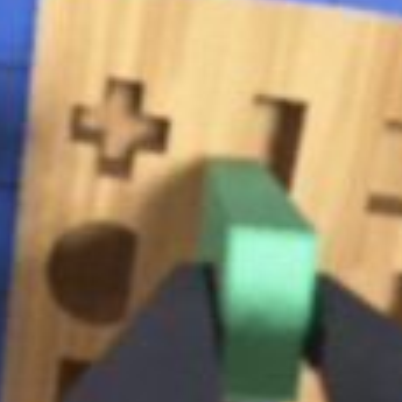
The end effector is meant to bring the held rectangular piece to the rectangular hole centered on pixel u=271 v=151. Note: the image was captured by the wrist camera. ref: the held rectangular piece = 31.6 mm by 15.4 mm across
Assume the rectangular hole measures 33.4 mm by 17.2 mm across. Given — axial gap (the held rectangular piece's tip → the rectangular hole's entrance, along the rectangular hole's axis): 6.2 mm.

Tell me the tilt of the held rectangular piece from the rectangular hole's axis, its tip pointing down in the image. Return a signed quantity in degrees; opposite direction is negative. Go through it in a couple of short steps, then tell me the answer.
Tip at (227, 206)
50 mm back along its center line: (237, 239)
If it were straight, that would be at (240, 251)
The difference has a component of 12.0 px up in the image
At about 3.79 px/mm, that's 12.0 / 3.79 = 3.2 mm
Its tail end leans asin(3.2 / 50) = 4° that way, so its tip points down in the image
Answer: 4

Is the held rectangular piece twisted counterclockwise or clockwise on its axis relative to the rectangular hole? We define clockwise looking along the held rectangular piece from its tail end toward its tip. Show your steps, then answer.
Across its tip, its midline runs from (206, 205) to (248, 208)
Matched to the rectangular hole, that would run from (206, 203) to (248, 210)
So it's rolled about 4° counterclockwise
Answer: Counterclockwise

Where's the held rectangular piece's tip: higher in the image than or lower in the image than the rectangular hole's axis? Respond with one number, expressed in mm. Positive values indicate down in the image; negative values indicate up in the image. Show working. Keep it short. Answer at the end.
Tip at (227, 206), rectangular hole at (271, 151)
Gap along the axis ≈ 6.2 mm
Pushed straight in, it lands at (225, 202)
Its miss has a component of 51.1 px down in the image
Scale that way ≈ 3.15 px/mm
Offset = 51.1 / 3.15 = 16.2 mm
Answer: 16.2

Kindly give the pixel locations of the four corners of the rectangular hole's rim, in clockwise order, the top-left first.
(253, 93), (309, 101), (288, 207), (234, 199)

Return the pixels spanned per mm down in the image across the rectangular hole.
3.2

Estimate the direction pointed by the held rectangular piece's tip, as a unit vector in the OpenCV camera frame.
[0.05, -0.25, 0.97]
